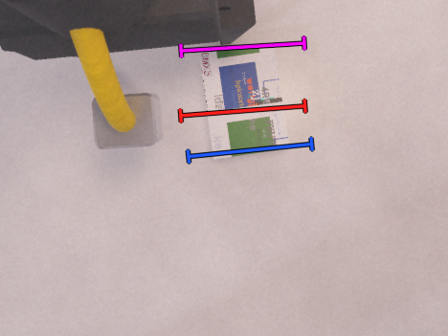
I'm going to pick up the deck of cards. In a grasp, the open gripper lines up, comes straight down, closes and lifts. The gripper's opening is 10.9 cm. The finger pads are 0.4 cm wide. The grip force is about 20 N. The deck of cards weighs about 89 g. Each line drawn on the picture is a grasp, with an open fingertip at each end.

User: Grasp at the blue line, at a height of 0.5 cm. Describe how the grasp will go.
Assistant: It's held firmly, and lifts cleanly.
